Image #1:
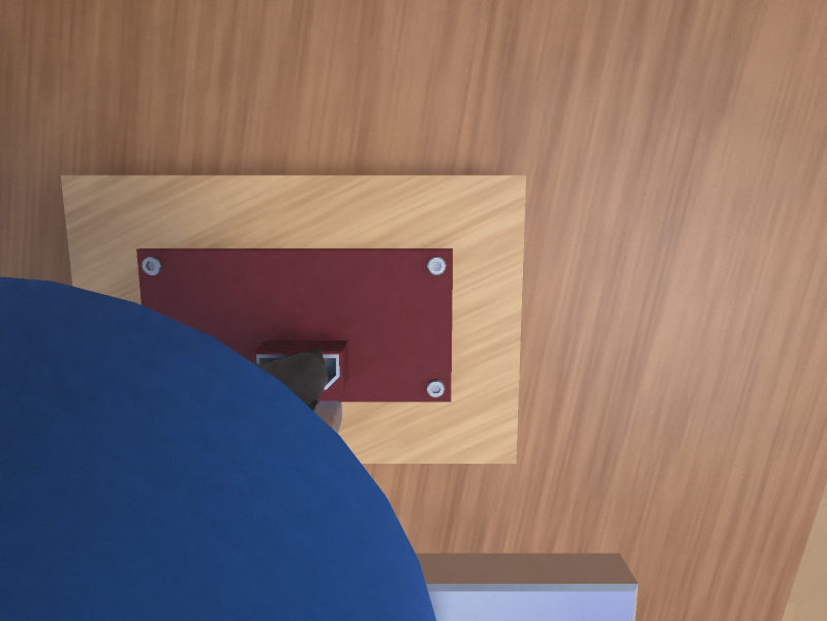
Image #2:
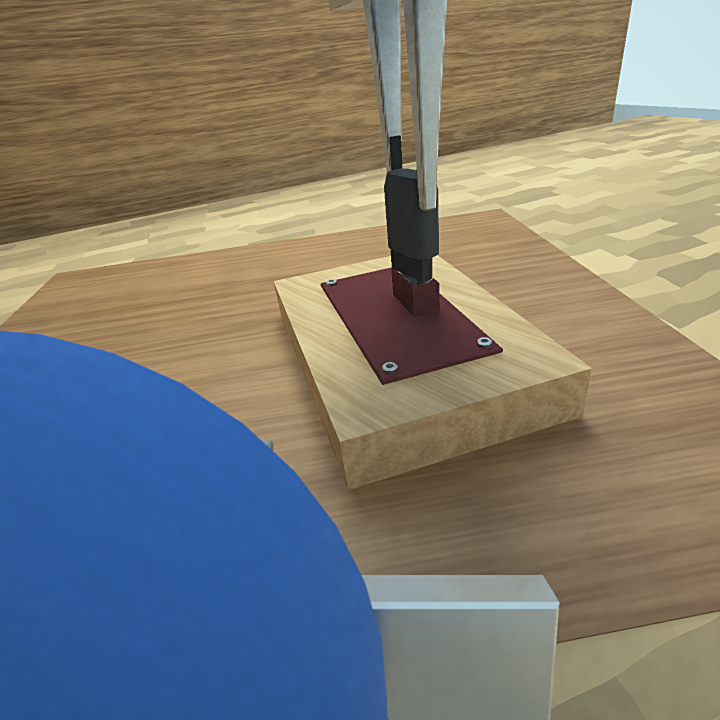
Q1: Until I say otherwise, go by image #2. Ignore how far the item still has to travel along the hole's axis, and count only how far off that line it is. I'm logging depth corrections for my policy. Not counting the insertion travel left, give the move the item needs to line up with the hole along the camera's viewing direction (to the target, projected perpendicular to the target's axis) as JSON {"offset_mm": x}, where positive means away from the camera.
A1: {"offset_mm": 3}
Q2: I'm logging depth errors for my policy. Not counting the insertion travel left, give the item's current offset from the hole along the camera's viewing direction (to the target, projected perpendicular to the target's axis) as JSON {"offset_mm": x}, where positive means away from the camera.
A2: {"offset_mm": -3}
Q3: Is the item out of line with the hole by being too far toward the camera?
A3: Yes
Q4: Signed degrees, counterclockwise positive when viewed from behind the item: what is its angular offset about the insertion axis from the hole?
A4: +16
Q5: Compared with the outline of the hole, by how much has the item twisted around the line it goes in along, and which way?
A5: Anticlockwise, 16°.
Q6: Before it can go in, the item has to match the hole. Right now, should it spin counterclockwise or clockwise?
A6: clockwise
